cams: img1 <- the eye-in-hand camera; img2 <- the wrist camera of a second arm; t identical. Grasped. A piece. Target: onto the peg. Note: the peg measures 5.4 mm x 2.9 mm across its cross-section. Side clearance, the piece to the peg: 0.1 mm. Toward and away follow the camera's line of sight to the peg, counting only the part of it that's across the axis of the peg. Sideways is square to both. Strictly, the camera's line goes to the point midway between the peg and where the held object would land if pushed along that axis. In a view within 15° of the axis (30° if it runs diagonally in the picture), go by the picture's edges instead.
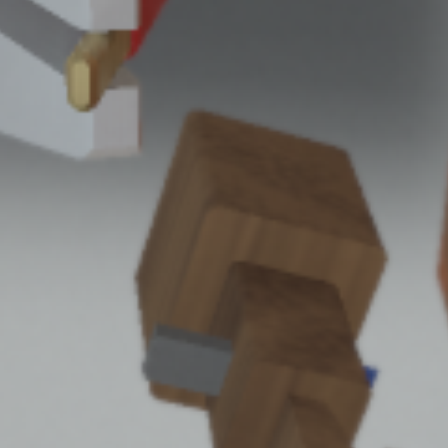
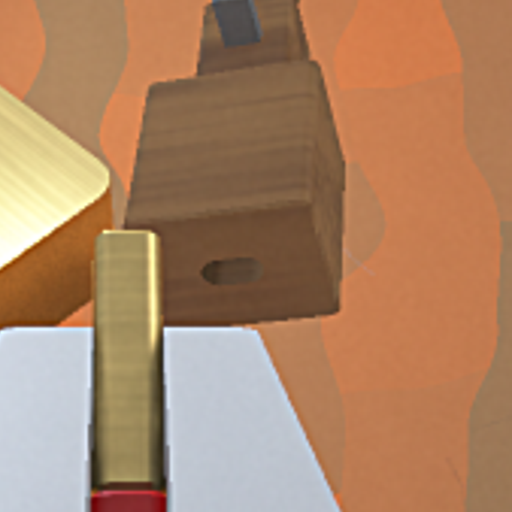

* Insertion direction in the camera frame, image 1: [0.01, -0.41, 0.91]
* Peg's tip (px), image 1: [81, 83]
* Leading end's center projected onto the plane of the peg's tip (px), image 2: [236, 331]

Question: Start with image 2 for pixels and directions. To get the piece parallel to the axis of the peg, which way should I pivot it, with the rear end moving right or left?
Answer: Left

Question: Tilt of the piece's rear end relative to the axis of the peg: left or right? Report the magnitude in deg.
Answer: 7° right
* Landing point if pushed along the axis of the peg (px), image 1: [246, 196]
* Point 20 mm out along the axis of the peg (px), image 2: [125, 48]
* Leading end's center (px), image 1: [240, 217]
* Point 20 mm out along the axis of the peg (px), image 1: [42, 144]
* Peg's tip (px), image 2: [127, 235]

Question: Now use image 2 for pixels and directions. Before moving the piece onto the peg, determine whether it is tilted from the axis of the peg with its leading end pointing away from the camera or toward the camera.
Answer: Toward
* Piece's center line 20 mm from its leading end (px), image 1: [267, 325]

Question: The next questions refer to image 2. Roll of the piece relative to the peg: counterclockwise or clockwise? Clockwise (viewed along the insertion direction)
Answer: Clockwise

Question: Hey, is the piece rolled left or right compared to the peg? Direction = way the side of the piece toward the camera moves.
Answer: Left
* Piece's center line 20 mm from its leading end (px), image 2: [247, 128]

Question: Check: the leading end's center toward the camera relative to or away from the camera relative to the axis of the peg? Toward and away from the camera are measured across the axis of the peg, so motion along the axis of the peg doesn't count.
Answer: Away

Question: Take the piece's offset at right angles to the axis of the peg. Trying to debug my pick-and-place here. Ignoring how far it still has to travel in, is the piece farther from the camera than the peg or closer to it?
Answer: Farther

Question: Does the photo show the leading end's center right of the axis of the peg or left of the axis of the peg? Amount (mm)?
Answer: 8.8 mm right

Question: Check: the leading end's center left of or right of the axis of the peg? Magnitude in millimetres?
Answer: 8.8 mm right
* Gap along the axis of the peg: 6.3 mm
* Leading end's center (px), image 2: [232, 271]
